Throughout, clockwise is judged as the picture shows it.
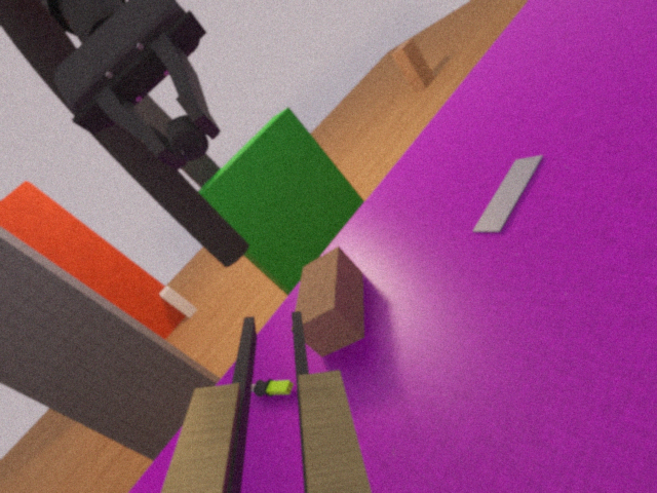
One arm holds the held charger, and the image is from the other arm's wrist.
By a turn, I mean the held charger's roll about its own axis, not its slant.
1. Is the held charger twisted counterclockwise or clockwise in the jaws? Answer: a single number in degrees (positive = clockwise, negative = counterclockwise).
19
